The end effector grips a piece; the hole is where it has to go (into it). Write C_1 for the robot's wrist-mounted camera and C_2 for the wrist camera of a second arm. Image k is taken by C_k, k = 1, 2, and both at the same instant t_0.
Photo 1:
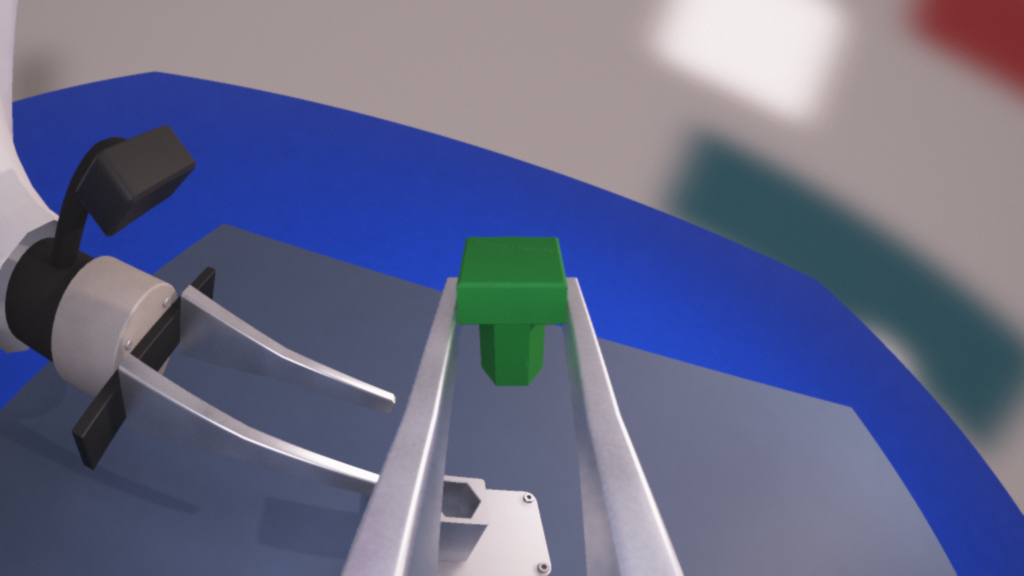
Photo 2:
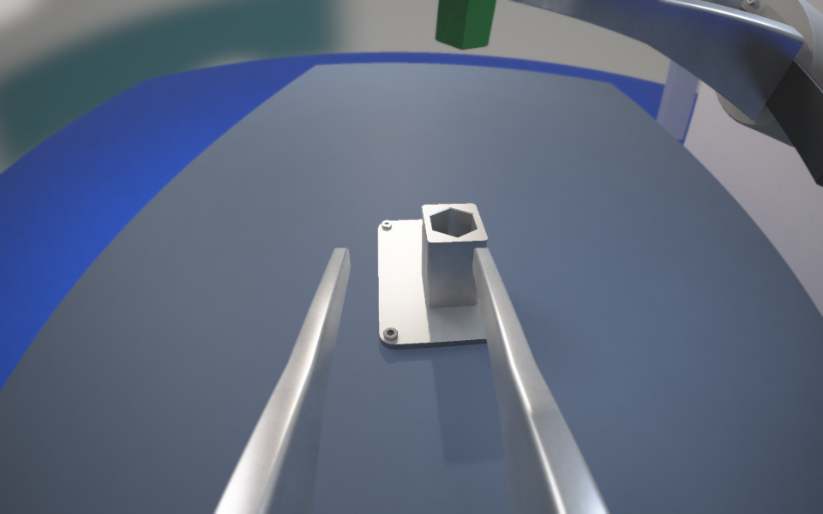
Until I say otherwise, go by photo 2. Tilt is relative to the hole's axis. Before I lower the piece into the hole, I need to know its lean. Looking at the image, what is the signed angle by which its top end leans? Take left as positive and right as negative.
-5.0°
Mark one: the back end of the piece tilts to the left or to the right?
right
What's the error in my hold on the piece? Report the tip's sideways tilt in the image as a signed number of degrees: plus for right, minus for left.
-5.0°
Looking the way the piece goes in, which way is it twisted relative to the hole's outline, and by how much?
Clockwise, 8.1°
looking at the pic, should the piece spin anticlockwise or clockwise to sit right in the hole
anticlockwise
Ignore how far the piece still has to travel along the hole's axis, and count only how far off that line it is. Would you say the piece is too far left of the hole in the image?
Yes
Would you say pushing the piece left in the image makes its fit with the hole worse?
Yes
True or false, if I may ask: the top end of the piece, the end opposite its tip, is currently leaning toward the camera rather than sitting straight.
True
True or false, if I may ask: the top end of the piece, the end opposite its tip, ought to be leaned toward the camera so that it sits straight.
False
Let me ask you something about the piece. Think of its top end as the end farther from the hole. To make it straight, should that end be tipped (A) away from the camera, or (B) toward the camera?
A
